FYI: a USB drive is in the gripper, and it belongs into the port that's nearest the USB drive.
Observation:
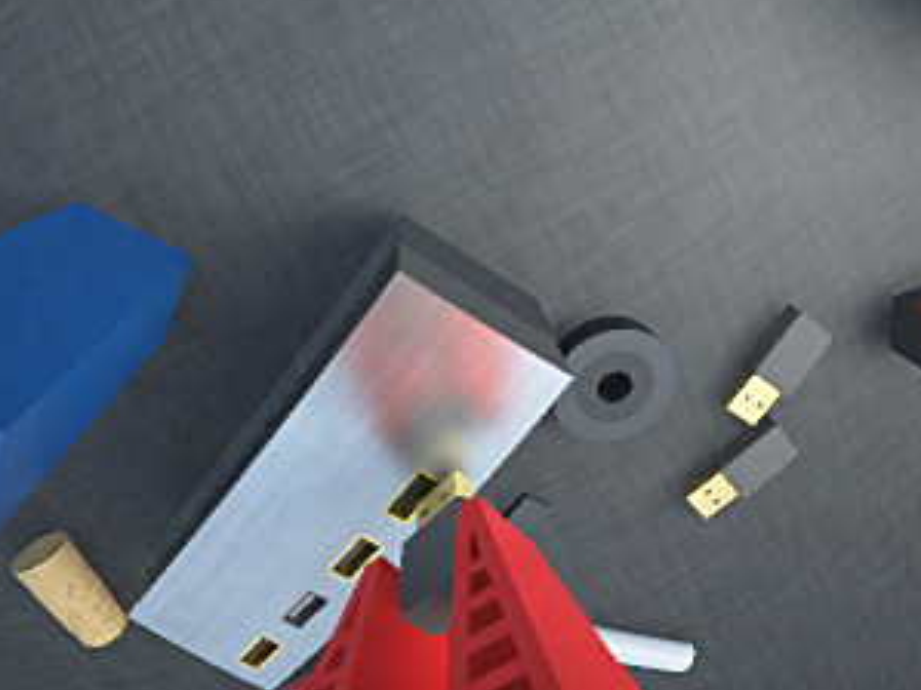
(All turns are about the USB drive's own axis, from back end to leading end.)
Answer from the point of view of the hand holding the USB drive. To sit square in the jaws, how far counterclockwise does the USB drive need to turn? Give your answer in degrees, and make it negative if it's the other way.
-9
